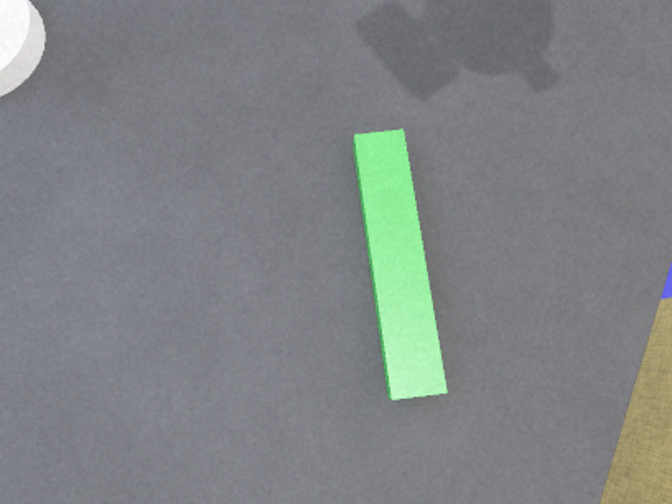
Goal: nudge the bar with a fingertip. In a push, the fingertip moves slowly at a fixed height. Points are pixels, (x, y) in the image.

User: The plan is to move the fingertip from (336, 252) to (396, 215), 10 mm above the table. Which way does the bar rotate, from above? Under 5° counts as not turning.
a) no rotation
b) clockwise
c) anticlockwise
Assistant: b
